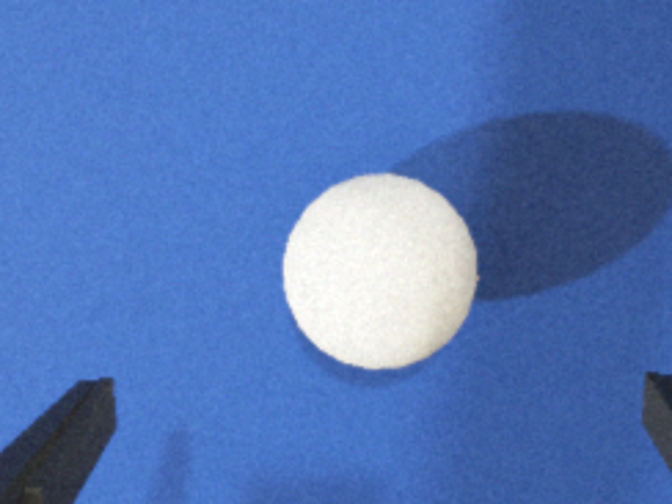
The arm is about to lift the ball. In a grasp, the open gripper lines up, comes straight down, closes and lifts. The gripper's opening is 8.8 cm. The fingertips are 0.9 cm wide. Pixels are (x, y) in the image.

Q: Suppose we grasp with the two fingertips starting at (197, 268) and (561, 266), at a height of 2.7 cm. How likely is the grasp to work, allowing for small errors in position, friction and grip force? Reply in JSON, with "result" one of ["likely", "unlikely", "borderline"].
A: {"result": "likely"}
